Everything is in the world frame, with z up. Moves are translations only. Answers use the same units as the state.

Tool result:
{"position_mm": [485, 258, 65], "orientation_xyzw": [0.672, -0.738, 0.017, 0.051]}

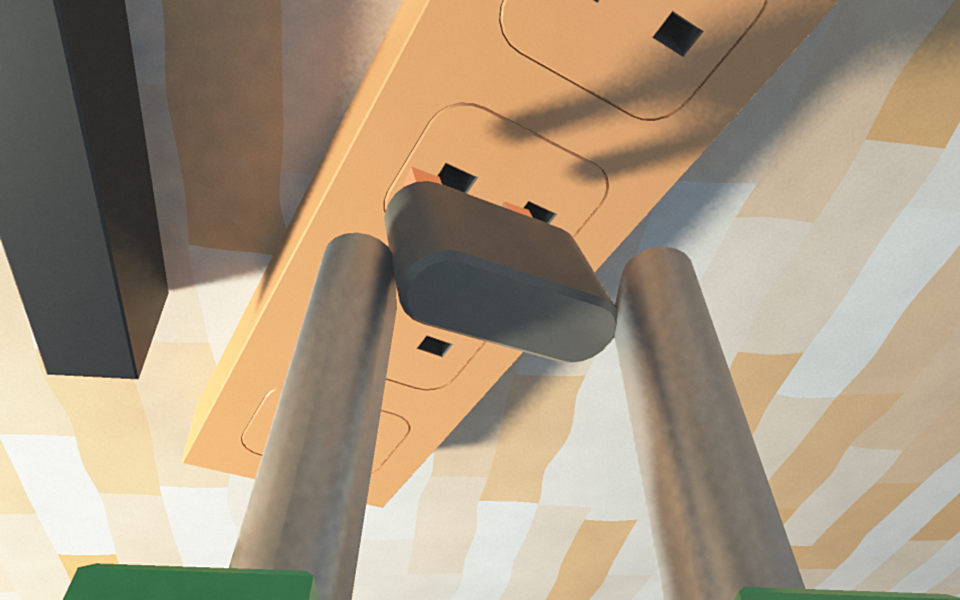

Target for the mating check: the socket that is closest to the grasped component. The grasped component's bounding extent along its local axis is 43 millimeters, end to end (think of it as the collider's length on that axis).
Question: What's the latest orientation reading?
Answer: [0.672, -0.738, 0.017, 0.051]

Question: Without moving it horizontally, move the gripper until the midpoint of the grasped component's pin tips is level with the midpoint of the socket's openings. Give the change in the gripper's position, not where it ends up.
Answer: [0, 0, -9]
